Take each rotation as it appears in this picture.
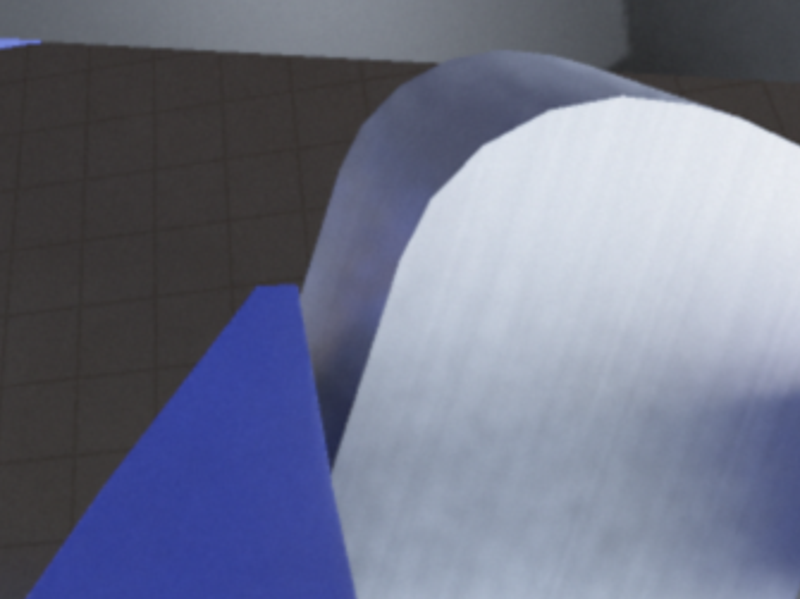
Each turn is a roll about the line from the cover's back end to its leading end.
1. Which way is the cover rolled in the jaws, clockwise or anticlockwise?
Clockwise
